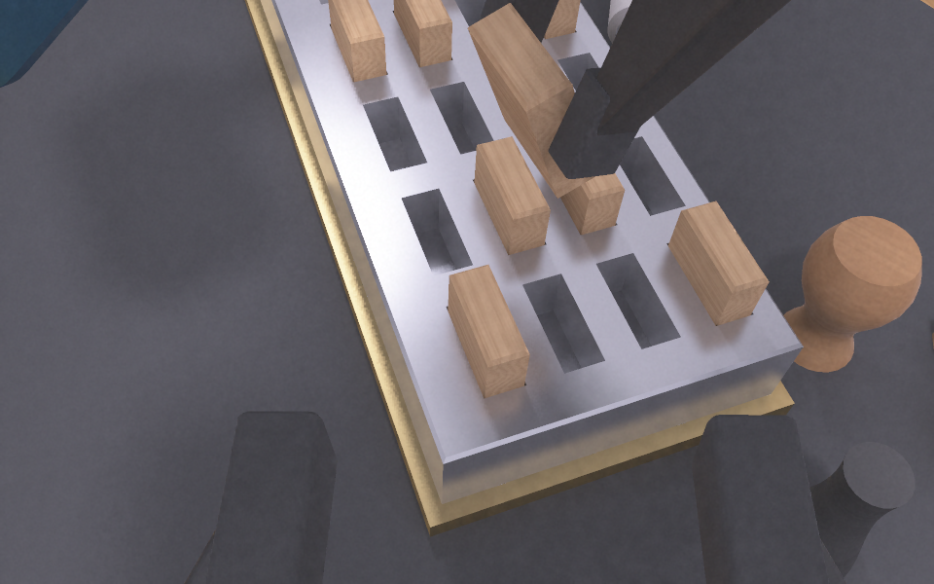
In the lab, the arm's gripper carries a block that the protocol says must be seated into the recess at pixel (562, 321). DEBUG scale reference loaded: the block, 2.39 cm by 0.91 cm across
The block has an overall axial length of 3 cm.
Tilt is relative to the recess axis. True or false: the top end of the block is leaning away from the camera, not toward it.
False

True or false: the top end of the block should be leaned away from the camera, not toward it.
True

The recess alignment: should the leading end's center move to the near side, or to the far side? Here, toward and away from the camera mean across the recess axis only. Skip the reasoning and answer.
near side

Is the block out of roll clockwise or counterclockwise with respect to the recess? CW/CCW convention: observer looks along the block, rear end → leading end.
counterclockwise

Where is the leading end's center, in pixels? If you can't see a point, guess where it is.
(550, 149)

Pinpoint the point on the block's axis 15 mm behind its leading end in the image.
(534, 103)

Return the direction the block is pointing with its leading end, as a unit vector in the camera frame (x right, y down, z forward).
[0.28, 0.43, 0.86]

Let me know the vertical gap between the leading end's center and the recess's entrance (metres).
0.036 m

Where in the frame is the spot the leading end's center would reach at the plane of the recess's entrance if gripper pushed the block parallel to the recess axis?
(533, 253)
